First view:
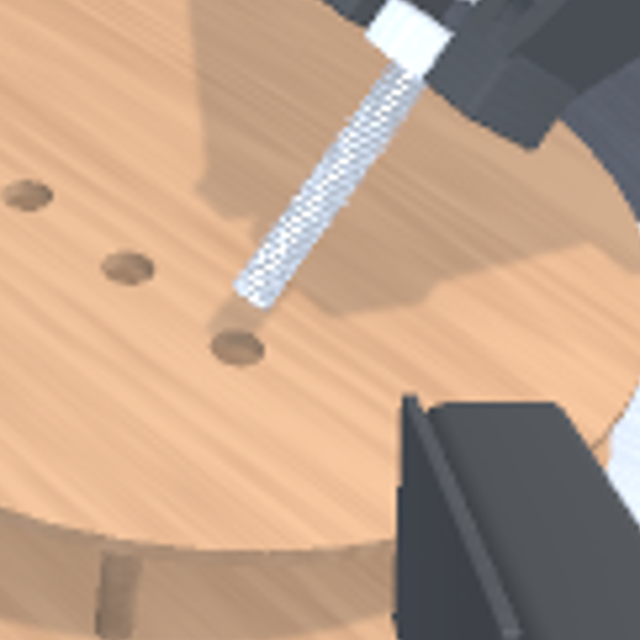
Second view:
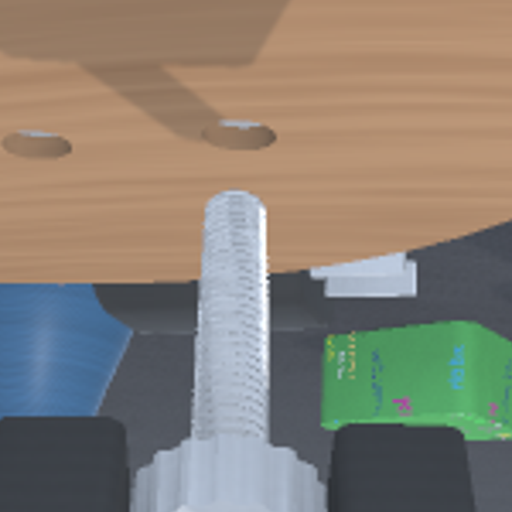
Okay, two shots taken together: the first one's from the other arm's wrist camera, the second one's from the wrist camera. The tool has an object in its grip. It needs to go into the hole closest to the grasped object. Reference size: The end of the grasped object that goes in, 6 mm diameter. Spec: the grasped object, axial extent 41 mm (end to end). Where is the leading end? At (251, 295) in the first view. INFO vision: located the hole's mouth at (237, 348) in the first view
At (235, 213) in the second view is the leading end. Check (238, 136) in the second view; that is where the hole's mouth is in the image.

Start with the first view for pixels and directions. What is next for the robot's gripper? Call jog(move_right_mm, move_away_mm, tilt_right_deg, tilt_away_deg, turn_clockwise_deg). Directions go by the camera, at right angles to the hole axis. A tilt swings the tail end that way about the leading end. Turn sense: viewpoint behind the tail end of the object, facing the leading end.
jog(-0.6, -0.5, -25, -23, 0)
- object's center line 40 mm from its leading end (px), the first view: (433, 39)
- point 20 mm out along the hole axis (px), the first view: (257, 225)
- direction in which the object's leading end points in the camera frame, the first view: [-0.52, 0.76, 0.39]
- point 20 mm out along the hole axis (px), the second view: (228, 331)
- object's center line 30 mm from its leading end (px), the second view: (229, 444)
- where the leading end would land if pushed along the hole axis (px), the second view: (239, 132)
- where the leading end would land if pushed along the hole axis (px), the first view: (242, 346)
